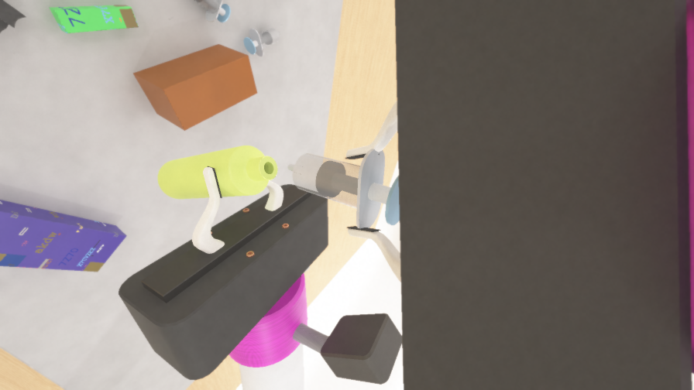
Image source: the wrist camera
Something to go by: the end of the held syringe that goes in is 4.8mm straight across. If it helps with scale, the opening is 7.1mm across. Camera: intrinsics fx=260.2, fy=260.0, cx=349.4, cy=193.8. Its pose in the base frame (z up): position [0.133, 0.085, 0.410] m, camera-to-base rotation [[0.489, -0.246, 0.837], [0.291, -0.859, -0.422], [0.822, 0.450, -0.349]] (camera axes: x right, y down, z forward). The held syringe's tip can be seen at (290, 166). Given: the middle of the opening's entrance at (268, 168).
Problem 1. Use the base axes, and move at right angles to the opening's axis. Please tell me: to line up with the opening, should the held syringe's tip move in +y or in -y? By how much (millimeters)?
+y, 1 mm
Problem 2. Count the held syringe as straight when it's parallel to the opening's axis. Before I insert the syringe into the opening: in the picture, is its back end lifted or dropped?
Dropped
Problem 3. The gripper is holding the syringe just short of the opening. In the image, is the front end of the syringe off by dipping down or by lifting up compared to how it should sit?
up
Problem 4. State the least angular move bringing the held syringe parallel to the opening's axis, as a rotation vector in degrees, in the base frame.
[-17, 3, -2]
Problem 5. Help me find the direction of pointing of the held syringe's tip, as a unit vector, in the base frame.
[0.06, -0.22, -0.97]
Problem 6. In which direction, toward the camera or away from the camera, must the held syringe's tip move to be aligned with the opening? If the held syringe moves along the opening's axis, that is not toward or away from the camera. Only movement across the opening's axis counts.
toward
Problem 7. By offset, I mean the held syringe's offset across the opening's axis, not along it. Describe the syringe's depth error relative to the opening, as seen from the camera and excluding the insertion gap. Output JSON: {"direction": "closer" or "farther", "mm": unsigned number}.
{"direction": "farther", "mm": 12}
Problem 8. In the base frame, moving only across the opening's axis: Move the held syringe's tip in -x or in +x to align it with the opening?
-x
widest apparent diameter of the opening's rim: 13 px
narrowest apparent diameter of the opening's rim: 9 px
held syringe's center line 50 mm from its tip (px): (361, 187)
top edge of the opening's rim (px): (267, 161)
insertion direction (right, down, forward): [-0.86, 0.04, 0.51]
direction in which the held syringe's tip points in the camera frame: [-0.83, -0.26, 0.49]
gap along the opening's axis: 5 mm
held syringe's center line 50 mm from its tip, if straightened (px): (363, 157)
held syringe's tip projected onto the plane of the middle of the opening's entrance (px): (284, 167)
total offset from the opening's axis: 12 mm
